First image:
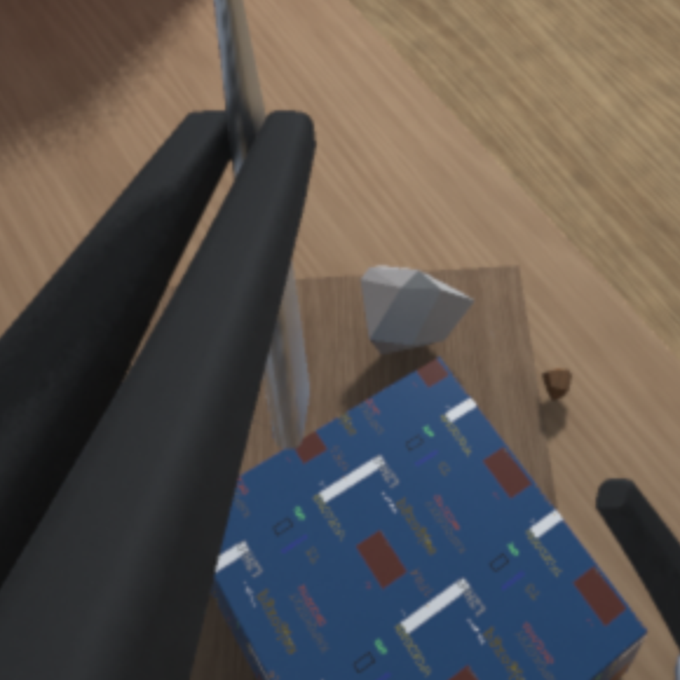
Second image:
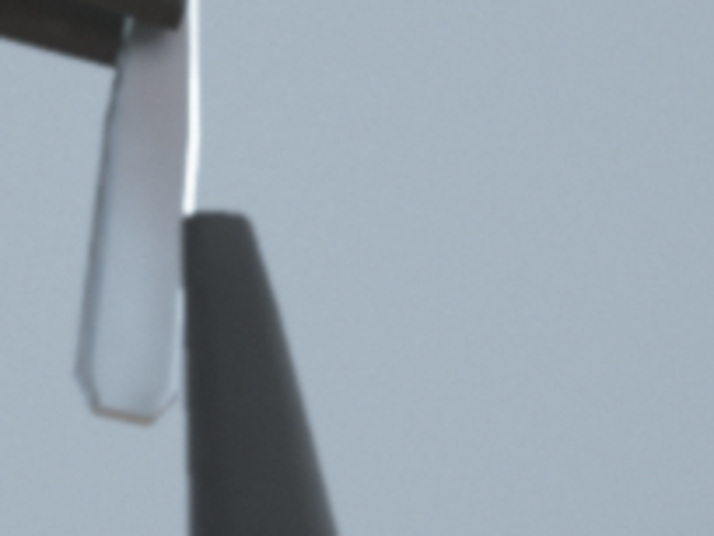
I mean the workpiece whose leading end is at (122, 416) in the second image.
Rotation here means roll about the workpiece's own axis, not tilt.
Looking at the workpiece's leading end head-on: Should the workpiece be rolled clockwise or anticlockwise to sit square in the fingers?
anticlockwise

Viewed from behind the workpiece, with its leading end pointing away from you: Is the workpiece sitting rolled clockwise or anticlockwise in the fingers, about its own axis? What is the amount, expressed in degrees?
anticlockwise, 4.0 deg

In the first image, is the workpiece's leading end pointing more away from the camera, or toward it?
away
